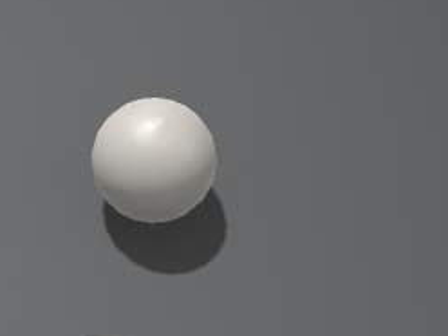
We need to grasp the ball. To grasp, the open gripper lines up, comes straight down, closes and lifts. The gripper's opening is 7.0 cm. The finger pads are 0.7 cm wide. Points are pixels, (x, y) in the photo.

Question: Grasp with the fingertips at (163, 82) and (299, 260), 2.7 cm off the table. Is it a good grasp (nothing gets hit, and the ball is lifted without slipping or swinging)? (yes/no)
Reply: no
